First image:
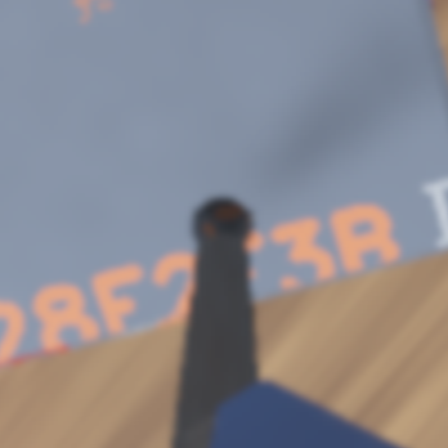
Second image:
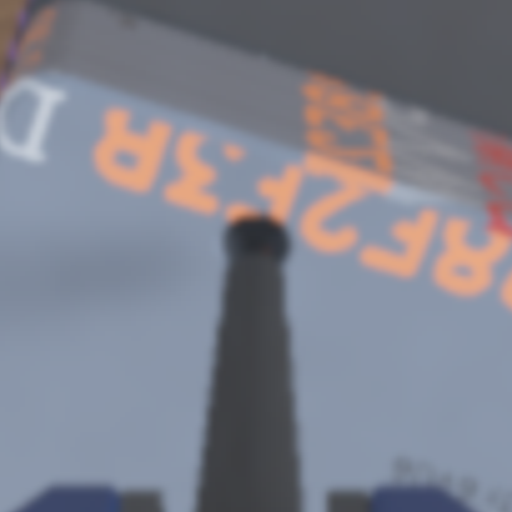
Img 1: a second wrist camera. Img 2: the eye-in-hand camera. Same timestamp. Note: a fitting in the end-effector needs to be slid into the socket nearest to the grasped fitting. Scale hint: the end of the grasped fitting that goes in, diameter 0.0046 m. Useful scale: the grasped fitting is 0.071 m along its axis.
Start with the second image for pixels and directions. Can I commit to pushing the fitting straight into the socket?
Yes. It's lined up and straight, so push it straight in.
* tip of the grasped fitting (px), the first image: [222, 258]
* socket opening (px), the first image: [223, 226]
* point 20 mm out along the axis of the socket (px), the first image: [220, 337]
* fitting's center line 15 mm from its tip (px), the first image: [220, 345]
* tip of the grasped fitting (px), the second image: [254, 281]
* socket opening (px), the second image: [255, 245]
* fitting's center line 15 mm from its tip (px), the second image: [252, 379]
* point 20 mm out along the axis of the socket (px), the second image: [252, 369]
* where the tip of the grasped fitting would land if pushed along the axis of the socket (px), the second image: [255, 245]
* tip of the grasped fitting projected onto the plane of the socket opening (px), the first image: [223, 226]
